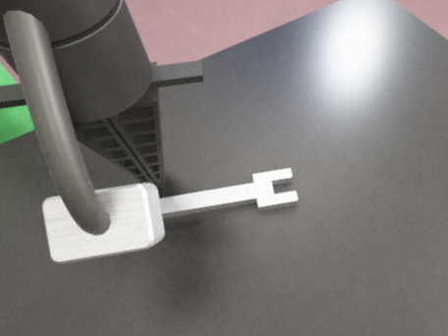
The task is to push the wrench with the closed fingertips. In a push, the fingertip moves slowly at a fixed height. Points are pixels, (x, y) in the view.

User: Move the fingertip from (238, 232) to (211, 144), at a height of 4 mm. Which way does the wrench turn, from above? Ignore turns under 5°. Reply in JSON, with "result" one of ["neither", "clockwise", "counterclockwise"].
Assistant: {"result": "counterclockwise"}

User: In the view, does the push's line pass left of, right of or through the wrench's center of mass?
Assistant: Right of it

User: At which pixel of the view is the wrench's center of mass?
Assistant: (203, 201)

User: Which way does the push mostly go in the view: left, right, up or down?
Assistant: up
